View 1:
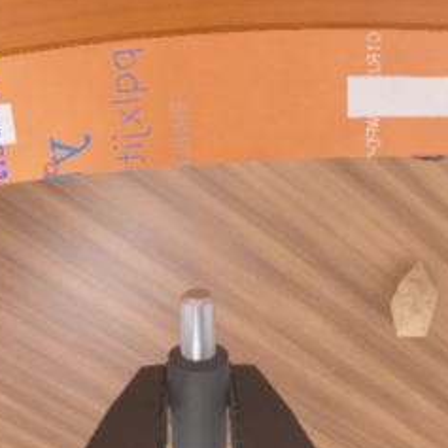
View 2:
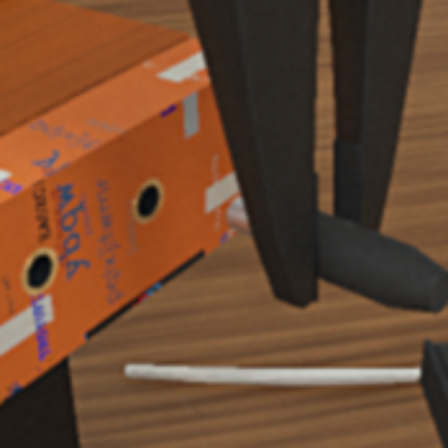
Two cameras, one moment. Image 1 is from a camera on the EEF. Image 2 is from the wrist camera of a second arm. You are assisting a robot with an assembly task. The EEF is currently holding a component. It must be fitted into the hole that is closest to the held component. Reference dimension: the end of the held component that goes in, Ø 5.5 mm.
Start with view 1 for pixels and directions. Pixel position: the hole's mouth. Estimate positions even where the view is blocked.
(218, 134)

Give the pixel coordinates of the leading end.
(197, 293)

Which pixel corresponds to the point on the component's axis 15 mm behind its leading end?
(198, 376)

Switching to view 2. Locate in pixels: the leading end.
(233, 211)

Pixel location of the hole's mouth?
(148, 201)

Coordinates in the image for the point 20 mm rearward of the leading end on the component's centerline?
(334, 250)

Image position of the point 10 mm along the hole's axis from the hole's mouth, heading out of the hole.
(192, 217)

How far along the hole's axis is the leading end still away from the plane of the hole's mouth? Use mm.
22.4 mm

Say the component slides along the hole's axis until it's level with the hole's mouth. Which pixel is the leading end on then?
(127, 173)

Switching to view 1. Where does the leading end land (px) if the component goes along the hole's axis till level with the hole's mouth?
(185, 149)

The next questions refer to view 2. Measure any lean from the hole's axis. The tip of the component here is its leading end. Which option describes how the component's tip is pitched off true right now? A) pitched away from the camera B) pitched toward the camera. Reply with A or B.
A

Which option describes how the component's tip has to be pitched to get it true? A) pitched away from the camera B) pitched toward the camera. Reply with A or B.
B

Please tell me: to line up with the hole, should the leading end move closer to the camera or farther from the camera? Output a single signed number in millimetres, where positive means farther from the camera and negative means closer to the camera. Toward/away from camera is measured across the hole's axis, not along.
8.4

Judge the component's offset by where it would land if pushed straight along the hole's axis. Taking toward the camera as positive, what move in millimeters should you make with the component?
-8.4 mm

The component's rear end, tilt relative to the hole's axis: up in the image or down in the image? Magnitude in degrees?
1.2° down

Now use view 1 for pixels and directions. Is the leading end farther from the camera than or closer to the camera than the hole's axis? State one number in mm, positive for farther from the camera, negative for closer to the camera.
-7.7

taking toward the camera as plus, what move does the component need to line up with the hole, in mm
-7.7 mm
